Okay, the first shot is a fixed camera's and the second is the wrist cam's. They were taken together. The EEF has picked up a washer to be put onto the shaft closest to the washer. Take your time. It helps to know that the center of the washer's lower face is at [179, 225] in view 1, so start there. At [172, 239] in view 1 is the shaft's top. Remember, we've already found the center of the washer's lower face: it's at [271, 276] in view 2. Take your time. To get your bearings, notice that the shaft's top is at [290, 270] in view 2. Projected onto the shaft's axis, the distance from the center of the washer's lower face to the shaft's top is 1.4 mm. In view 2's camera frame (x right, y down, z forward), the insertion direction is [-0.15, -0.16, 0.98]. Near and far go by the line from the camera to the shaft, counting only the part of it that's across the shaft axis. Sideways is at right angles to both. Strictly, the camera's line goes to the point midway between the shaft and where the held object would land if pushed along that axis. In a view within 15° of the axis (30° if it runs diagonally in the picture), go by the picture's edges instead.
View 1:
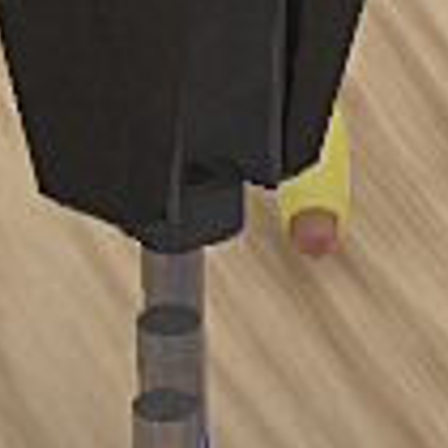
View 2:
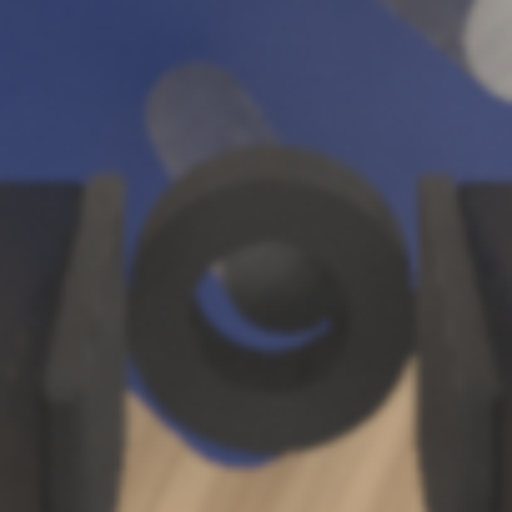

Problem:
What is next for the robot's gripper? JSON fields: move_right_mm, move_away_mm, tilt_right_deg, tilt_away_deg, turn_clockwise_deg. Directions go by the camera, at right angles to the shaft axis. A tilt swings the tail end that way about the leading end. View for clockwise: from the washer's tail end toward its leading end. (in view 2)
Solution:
{"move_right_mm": 1.1, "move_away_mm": 0.6, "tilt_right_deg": 10, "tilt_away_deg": 0, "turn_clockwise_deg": 0}
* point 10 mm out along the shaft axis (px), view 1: [170, 166]
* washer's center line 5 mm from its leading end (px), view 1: [180, 186]
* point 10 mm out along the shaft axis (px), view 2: [319, 318]
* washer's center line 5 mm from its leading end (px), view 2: [271, 308]
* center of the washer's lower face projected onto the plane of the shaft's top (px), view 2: [267, 270]
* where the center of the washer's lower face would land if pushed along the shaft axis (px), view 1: [179, 235]

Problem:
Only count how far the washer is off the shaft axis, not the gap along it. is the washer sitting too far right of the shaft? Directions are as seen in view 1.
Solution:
yes

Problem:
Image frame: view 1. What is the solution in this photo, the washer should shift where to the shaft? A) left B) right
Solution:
A
